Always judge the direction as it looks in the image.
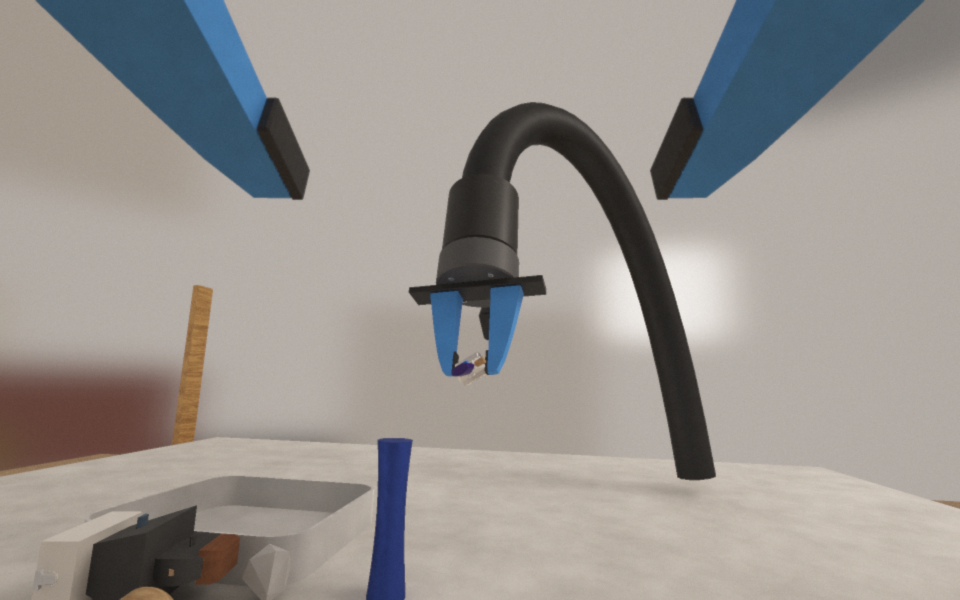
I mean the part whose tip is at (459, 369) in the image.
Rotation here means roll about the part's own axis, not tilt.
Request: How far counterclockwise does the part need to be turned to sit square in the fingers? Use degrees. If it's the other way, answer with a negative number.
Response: -26.7
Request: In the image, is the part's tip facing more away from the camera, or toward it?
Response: toward
